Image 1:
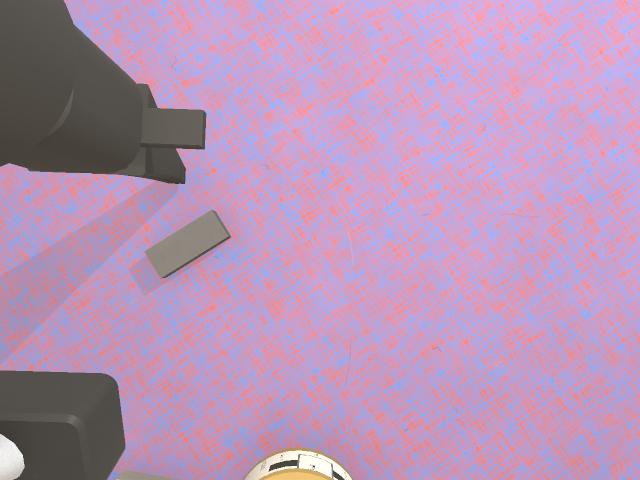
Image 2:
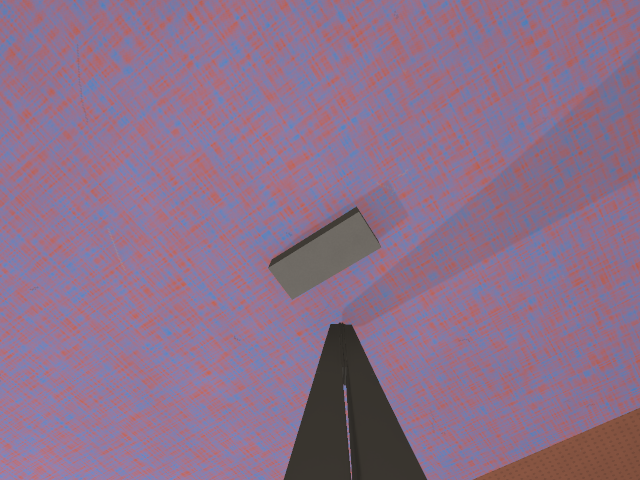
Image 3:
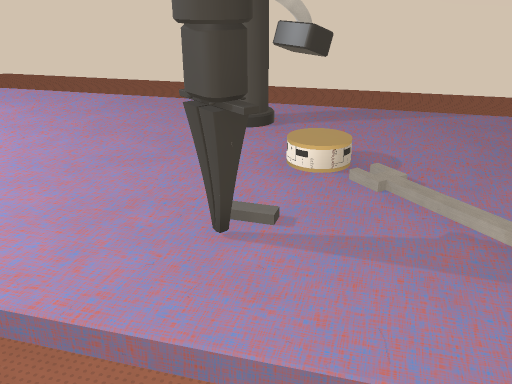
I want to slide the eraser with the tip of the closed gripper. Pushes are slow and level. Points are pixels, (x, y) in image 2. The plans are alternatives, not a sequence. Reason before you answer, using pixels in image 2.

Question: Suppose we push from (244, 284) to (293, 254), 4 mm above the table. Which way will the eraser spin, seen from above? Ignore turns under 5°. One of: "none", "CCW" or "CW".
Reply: Center of mass: (323, 253)
Looking along the push, its line passes 7 mm left of the center of mass.
Pushing on the left turns it clockwise.
Answer: CW

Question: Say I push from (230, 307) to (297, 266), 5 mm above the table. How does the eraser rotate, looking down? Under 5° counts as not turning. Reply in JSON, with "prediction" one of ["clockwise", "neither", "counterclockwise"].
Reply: Center of mass: (323, 253)
Looking along the push, its line passes 1 mm left of the center of mass.
That leaves almost no lever to turn it.
Answer: {"prediction": "neither"}

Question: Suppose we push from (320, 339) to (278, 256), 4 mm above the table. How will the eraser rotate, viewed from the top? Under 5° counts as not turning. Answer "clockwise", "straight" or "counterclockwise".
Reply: Center of mass: (323, 253)
Looking along the push, its line passes 22 mm left of the center of mass.
Pushing on the left turns it clockwise.
Answer: clockwise

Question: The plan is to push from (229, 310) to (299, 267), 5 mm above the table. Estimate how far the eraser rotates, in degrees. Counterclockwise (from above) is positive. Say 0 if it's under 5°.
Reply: Center of mass: (323, 253)
The line of the push goes through the center of mass.
That leaves almost no lever to turn it.
Answer: 0

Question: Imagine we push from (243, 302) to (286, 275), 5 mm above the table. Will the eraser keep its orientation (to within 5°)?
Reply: Center of mass: (323, 253)
The line of the push goes through the center of mass.
That leaves almost no lever to turn it.
Answer: Yes.

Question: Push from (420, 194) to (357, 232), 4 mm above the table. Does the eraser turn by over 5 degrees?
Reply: Center of mass: (323, 253)
The line of the push goes through the center of mass.
That leaves almost no lever to turn it.
Answer: No.
